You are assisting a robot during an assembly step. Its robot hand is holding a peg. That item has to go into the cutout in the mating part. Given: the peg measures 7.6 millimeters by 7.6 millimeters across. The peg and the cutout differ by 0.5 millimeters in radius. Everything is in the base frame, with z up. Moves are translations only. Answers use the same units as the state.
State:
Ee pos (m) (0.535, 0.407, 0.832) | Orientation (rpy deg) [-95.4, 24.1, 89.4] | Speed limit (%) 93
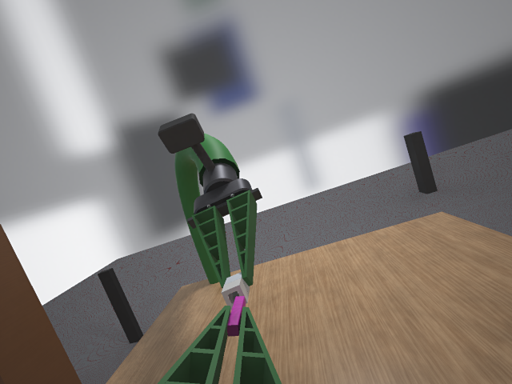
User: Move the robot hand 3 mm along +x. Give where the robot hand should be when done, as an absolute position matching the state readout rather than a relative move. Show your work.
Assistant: Now at (0.535, 0.407, 0.832)
Move by (0.003, 0.000, 0.000)
x: 0.535 + 0.003 = 0.538
y: 0.407 + 0.000 = 0.407
z: 0.832 + 0.000 = 0.832
Answer: (0.538, 0.407, 0.832)
